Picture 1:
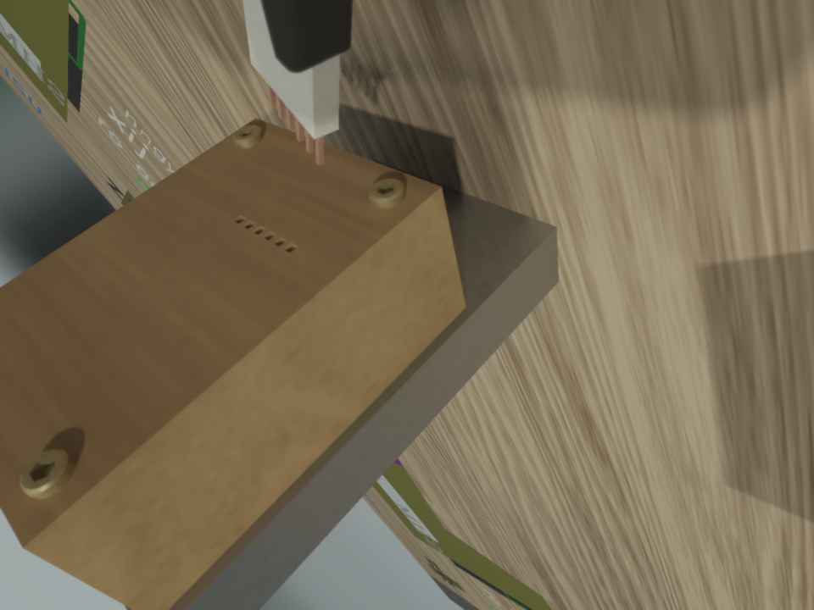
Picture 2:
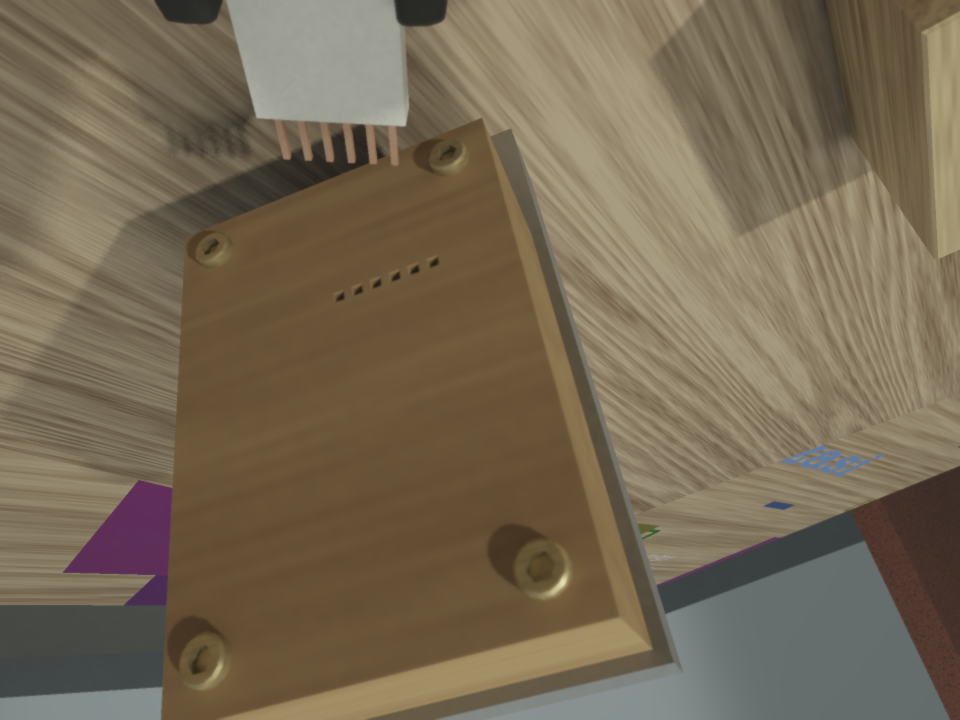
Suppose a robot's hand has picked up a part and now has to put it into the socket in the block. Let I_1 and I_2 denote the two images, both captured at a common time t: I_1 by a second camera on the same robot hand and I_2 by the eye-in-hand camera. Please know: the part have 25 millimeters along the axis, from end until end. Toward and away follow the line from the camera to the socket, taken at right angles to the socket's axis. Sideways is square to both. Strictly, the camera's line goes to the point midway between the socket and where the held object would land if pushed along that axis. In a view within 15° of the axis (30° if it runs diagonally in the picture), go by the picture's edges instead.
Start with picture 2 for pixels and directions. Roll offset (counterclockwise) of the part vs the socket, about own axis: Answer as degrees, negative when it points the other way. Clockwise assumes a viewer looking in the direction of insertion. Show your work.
Across its tip, its midline runs from (284, 157) to (398, 163)
Matched to the socket, that would run from (283, 165) to (398, 155)
So it's rolled about 12° clockwise
So: -12
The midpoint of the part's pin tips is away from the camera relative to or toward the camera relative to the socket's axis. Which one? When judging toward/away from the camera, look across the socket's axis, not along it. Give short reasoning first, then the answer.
Picture 2: tip at (341, 160), socket at (385, 279)
Picture 1: tip at (295, 133), socket at (263, 233)
Let g be the gap along the axis, d the offset away from picture 2's camera, and s the offset to the right in picture 2
s ≈ 4.2 mm
In picture 2 it looks 14.1 mm out along the axis: 0.68 g + 0.73 d - 0.03 s = 14.1
In picture 1 it looks 10.1 mm across the axis (right is positive): 0.73 d + 0.68 s = 10.1
Solving: g = 10.3 mm, d = 9.9 mm
So: Away
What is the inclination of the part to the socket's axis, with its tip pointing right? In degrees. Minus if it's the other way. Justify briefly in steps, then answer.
Tip at (341, 160)
10 mm back along its center line: (329, 83)
If it were straight, that would be at (296, 95)
The difference has a component of 33.9 px right
At about 9.4 px/mm, that's 33.9 / 9.4 = 3.6 mm
Its back end leans asin(3.6 / 10) = 21° that way, so its tip points left
So: -21
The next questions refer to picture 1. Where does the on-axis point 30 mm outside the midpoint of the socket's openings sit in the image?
(159, 25)
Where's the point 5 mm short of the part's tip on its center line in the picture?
(294, 105)
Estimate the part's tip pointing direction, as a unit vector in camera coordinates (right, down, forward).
[-0.11, 0.52, 0.85]
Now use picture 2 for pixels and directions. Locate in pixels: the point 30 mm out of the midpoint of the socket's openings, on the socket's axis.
(237, 90)
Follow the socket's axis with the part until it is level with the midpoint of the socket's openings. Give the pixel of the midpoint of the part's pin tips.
(379, 214)
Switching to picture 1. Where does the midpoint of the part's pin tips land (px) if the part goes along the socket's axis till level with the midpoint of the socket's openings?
(318, 192)
